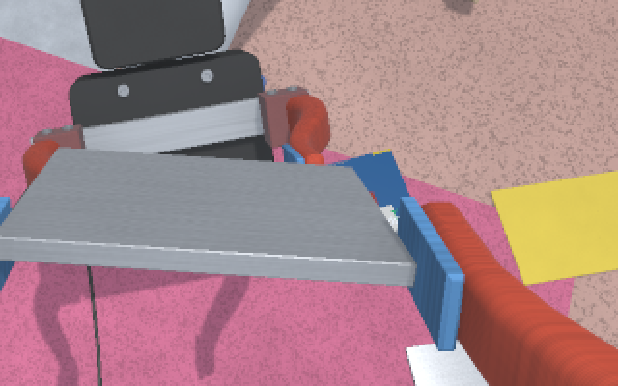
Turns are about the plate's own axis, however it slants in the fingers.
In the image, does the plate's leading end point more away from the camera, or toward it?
away

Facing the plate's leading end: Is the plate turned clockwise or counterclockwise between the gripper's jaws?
counterclockwise

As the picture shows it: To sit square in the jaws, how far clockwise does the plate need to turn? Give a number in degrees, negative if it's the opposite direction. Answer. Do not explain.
-4

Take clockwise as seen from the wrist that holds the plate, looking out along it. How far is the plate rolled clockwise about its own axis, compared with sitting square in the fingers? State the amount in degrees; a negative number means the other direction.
+4
